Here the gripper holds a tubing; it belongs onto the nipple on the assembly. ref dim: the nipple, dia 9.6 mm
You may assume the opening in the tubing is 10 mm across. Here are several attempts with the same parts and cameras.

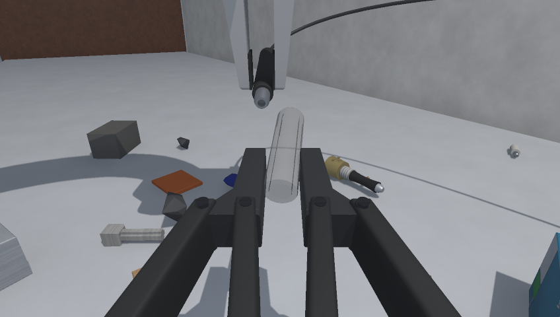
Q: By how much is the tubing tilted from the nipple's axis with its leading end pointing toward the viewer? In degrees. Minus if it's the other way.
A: 7
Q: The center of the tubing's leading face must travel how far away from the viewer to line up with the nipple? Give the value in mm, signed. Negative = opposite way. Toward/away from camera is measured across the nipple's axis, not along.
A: 0
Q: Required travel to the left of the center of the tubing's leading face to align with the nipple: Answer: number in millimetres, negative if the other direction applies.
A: 17
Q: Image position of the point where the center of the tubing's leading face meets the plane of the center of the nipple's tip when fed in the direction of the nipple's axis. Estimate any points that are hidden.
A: (290, 105)

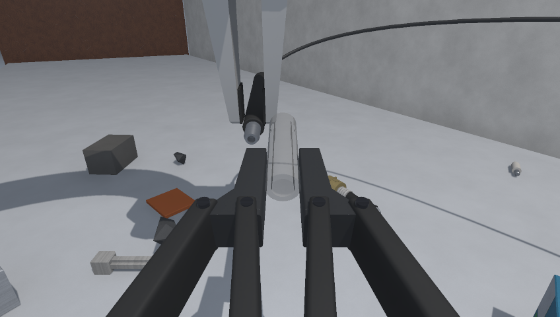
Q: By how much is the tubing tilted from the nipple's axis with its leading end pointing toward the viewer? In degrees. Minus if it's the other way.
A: 0
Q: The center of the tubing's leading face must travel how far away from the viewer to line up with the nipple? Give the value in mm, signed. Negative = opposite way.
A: 13
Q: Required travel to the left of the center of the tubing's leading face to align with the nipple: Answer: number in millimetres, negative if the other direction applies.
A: 17
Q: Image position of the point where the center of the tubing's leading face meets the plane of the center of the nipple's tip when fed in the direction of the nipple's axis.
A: (282, 124)

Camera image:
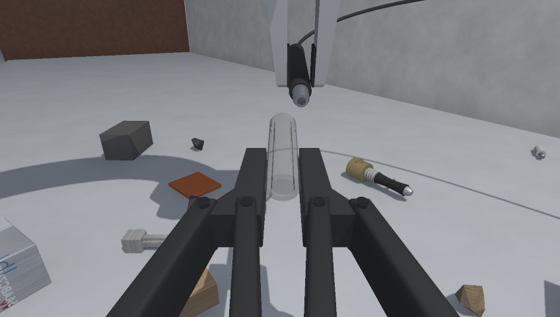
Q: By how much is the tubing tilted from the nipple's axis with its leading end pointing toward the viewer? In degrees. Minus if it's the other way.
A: 0
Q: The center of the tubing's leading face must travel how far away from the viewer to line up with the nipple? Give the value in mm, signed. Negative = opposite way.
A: -11
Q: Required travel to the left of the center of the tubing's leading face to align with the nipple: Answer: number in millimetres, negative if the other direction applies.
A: -11
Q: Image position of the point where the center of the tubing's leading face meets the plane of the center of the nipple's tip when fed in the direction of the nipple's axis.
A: (282, 119)

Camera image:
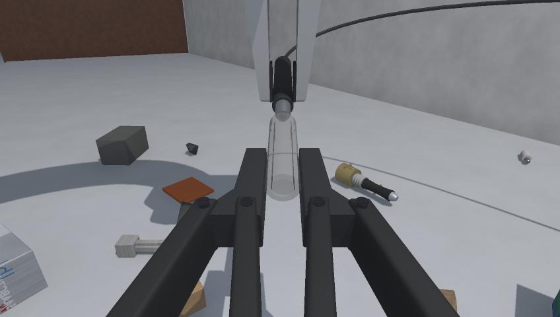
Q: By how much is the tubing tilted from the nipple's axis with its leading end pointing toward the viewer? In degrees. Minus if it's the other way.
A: 0
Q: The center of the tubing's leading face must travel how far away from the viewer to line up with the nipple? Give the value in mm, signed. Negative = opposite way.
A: 0
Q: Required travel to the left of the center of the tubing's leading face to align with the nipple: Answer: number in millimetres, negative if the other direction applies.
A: 0
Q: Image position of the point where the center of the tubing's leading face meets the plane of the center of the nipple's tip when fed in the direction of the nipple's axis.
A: (282, 116)

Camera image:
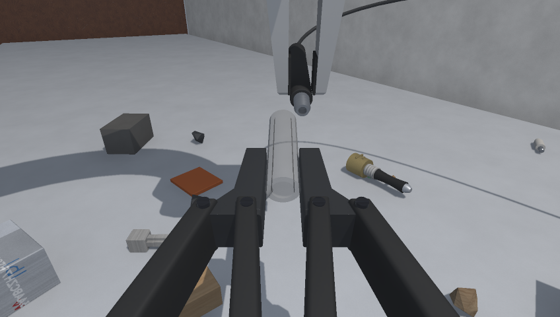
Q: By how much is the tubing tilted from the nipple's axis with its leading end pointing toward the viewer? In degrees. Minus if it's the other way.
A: 0
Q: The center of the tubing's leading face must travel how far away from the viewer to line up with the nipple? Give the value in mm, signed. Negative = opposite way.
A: -4
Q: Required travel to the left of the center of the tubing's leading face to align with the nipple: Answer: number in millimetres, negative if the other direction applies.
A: -11
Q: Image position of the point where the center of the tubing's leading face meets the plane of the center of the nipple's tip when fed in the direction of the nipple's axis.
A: (282, 117)

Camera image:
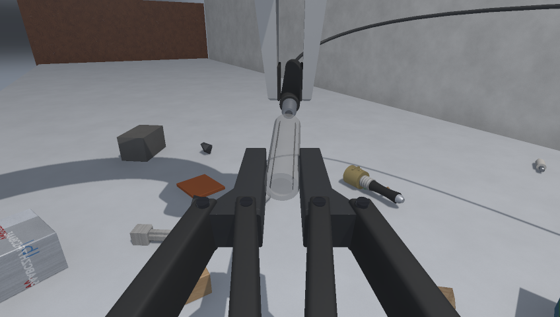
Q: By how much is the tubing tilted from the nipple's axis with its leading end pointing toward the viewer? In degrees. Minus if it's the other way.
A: 0
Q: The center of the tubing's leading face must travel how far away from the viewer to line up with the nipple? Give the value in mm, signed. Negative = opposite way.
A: 3
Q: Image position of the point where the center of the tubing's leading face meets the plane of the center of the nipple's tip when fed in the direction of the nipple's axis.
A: (288, 110)

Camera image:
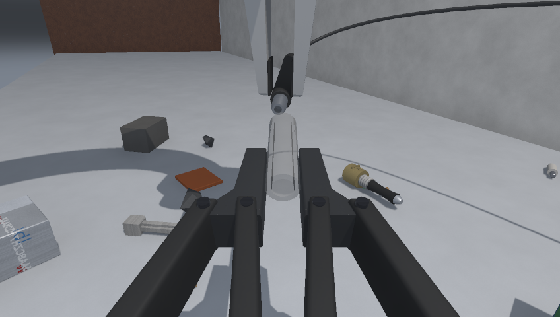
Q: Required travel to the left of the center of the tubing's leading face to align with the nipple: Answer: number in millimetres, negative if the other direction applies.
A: 5
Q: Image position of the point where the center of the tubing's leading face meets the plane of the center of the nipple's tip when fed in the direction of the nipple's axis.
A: (286, 110)

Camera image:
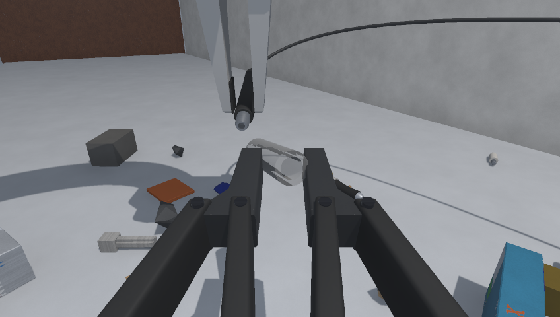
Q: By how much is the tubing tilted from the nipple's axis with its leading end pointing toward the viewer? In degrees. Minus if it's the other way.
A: -30
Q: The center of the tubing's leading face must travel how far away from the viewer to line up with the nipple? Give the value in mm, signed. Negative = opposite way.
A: 4
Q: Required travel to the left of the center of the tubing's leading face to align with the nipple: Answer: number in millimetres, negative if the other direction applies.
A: 13
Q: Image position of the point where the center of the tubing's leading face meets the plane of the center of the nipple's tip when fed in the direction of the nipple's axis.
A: (261, 124)
